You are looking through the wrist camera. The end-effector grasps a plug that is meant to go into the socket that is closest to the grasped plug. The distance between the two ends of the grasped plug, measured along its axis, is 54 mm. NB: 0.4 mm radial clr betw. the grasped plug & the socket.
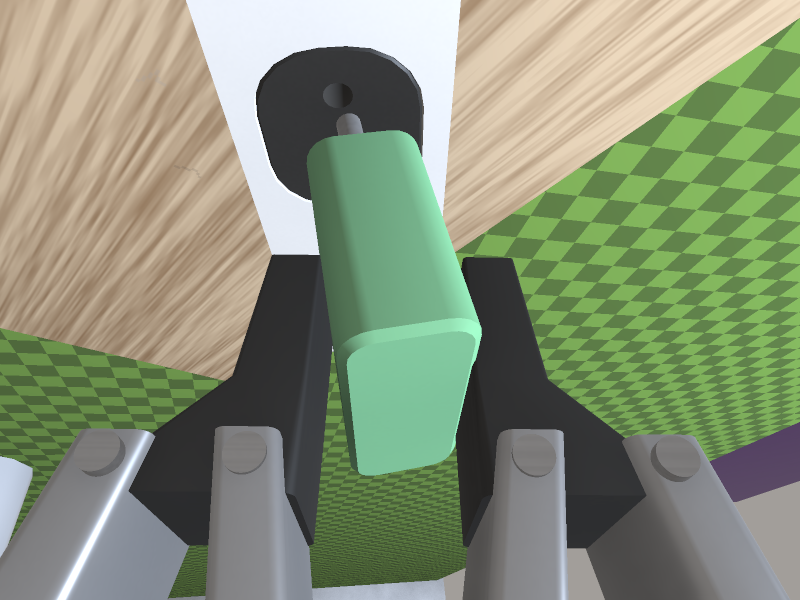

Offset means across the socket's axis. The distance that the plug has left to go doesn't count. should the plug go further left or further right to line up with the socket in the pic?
further left
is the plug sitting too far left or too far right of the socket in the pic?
too far right
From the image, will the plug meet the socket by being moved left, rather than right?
Yes
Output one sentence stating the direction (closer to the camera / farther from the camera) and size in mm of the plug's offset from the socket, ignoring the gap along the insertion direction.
The plug is 4 mm farther from the camera.
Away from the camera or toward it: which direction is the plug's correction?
Toward the camera.
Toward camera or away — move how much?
4 mm toward the camera.
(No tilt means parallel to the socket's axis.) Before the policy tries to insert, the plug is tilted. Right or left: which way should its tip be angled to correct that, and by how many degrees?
Right, 6 degrees
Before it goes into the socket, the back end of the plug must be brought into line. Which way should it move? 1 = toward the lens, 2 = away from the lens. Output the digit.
2
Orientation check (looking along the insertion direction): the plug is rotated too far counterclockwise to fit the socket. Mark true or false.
False
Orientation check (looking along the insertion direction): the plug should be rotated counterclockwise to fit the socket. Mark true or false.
True
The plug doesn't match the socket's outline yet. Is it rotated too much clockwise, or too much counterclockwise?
It's rotated too much clockwise.
